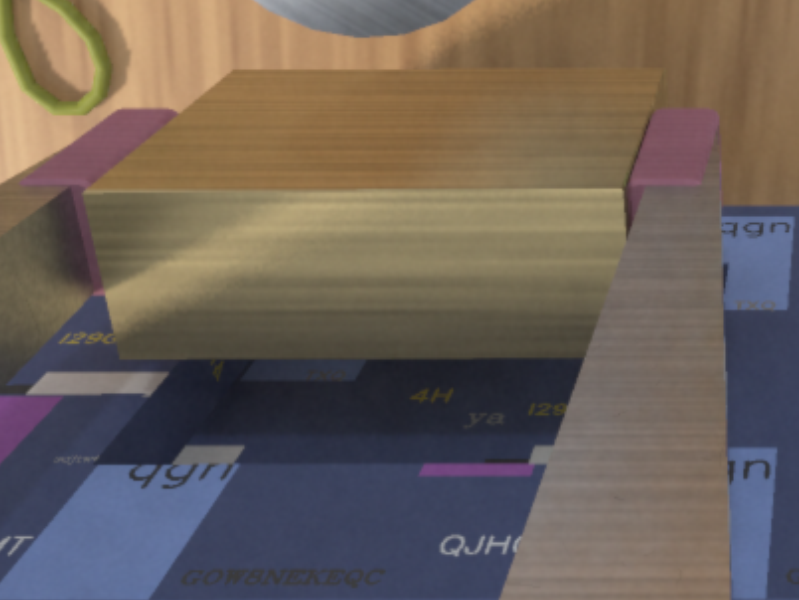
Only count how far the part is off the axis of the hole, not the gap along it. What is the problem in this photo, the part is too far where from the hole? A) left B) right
A
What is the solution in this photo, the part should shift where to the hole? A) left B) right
B
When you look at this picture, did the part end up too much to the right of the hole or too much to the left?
left
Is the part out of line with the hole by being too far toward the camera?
No
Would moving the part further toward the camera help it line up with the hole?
Yes
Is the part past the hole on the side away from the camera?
Yes
